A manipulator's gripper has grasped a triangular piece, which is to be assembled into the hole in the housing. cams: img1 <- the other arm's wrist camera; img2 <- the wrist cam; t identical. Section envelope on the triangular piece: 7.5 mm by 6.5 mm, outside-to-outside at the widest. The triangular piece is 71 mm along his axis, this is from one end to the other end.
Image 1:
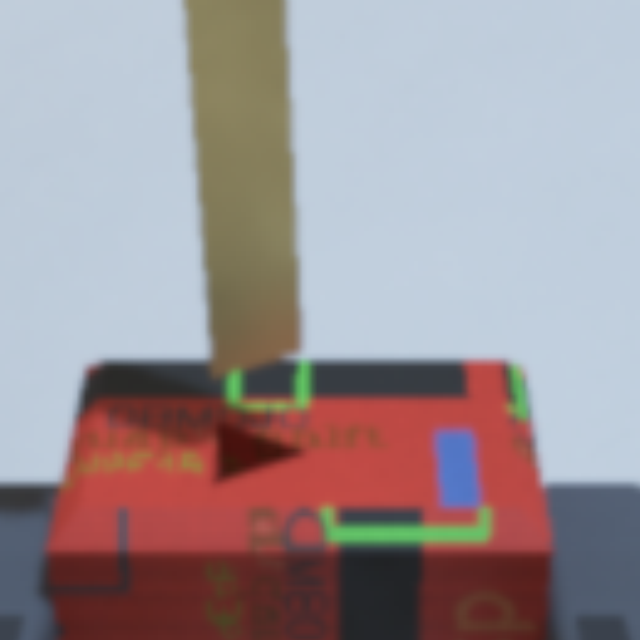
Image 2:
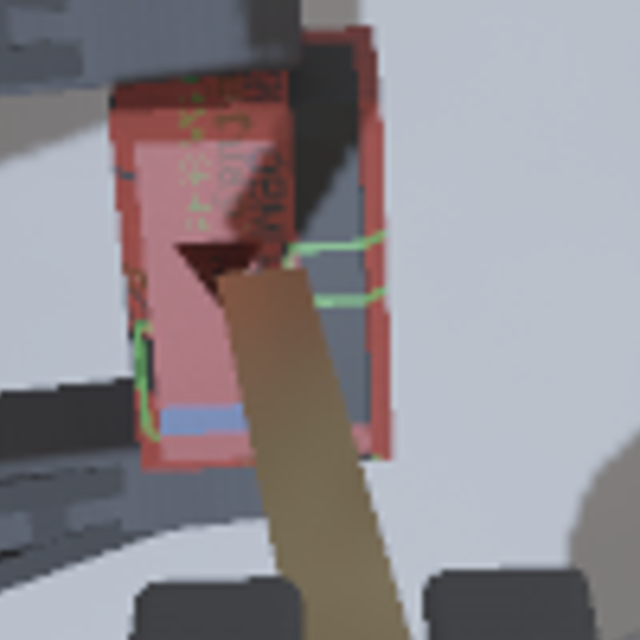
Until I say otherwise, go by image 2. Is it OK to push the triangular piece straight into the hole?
Not yet. Swing the triangular piece's rear end 6° to the left and 2° further from the camera, pivoting on its tip. Shift the triangular piece 3.6 mm to the left. Then slide it straight in.
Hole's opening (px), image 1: [246, 452]
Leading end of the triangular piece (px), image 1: [244, 354]
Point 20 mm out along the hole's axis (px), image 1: [238, 212]
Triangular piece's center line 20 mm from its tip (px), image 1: [227, 92]
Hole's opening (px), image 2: [220, 265]
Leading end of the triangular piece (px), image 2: [261, 294]
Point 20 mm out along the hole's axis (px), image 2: [215, 377]
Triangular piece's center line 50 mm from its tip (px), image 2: [338, 610]
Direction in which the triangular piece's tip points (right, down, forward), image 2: [-0.17, -0.47, 0.87]
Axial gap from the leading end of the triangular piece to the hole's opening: 6.2 mm
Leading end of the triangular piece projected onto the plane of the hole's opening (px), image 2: [262, 261]
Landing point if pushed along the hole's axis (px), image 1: [246, 423]
